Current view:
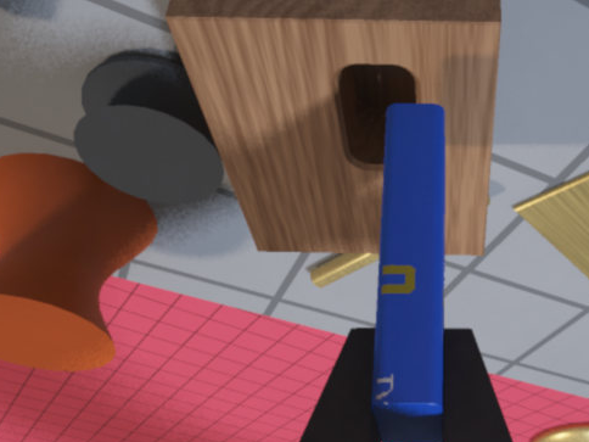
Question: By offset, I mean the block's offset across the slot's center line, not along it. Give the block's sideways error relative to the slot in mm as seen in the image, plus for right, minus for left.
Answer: +7.7 mm
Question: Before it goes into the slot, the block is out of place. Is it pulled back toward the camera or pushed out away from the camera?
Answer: Pulled back
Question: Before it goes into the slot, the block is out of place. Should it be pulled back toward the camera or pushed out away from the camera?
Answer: Pushed out
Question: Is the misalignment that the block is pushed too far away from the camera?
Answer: No
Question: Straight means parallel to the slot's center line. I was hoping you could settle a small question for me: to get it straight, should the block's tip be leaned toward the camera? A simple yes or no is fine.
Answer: No
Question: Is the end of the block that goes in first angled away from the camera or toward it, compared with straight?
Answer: toward
